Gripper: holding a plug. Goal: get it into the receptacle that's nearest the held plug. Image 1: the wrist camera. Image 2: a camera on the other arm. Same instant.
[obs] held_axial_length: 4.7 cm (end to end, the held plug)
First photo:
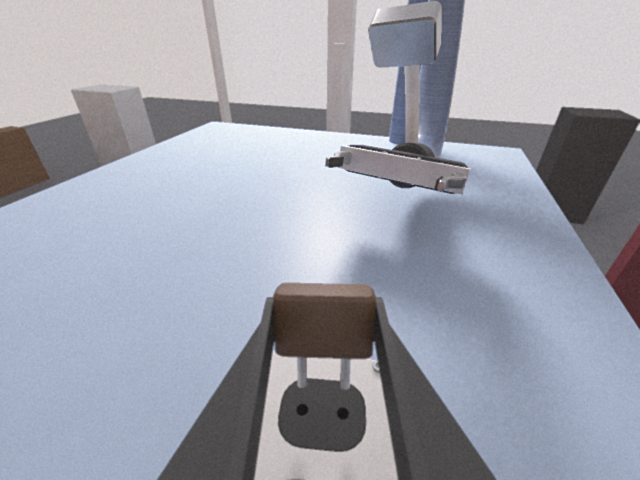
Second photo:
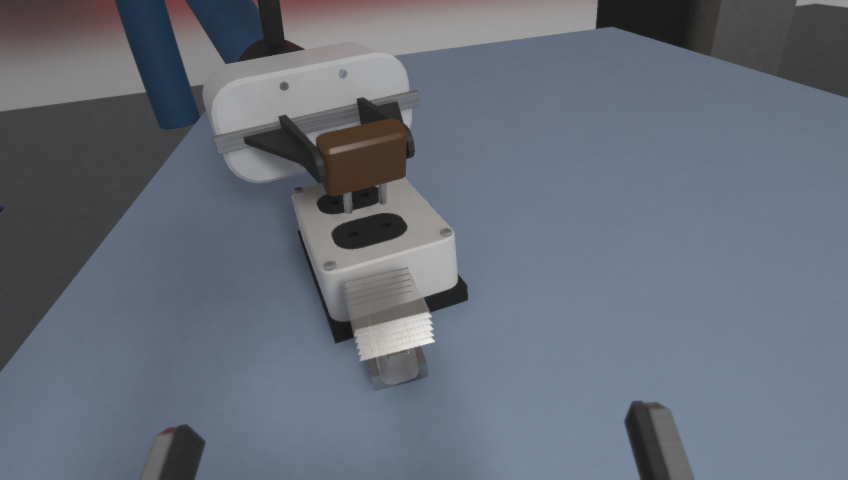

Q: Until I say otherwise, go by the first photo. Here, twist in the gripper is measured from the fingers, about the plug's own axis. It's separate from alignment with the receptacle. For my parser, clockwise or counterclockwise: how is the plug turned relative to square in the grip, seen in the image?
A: clockwise
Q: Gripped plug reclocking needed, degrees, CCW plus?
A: +2.6°
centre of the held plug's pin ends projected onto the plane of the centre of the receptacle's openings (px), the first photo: (323, 404)
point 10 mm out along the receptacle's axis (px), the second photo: (366, 213)
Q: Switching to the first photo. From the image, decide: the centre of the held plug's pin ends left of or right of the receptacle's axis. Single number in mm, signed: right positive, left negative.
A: 0
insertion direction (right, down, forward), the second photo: [0.10, 0.85, 0.52]
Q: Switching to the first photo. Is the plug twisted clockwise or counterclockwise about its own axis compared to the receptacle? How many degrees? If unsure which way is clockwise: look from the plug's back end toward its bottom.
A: 2.6 degrees counterclockwise
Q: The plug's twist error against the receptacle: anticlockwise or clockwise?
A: The twist error is anticlockwise.
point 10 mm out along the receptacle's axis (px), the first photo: (322, 399)
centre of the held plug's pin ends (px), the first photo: (323, 386)
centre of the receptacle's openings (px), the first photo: (322, 411)
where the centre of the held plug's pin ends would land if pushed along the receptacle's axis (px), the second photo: (370, 232)
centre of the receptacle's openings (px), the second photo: (369, 229)
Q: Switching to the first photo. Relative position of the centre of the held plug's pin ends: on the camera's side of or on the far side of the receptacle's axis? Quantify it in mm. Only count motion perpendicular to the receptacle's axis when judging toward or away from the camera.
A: 3 mm to the far side
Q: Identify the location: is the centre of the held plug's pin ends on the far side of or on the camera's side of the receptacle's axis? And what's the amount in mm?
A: 3 mm to the far side
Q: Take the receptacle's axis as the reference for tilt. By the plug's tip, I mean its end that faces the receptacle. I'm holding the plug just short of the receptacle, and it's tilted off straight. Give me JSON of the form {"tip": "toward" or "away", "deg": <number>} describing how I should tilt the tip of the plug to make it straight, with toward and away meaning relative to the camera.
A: {"tip": "away", "deg": 18.5}
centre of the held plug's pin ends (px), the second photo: (366, 207)
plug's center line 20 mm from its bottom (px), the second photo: (364, 178)
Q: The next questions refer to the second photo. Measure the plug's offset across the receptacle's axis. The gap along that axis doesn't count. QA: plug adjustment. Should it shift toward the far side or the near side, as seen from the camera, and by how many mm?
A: Far side, 3 mm
